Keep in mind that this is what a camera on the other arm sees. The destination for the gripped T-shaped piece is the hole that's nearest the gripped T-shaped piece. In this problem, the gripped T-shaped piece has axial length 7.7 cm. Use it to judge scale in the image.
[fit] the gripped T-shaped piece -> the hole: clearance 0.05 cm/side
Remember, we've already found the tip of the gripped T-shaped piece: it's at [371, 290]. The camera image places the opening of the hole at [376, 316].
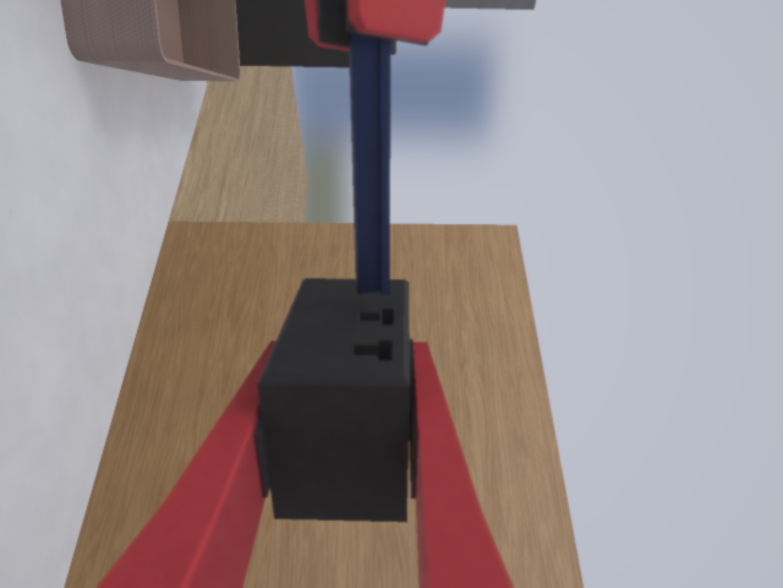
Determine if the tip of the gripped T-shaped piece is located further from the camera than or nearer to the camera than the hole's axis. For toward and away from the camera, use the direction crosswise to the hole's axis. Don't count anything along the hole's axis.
further
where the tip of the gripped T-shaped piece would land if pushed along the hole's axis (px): [372, 311]
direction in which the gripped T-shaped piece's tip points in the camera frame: [0.00, 0.90, 0.43]
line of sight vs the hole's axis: 62°

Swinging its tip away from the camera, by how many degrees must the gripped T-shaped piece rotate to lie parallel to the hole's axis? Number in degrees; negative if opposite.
0

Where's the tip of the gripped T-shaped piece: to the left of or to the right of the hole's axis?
left

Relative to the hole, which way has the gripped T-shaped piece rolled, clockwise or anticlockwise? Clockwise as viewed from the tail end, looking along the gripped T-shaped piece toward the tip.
anticlockwise

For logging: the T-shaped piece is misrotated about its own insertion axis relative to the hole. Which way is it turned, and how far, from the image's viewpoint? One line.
counterclockwise 14 degrees
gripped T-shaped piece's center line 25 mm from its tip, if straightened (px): [370, 181]
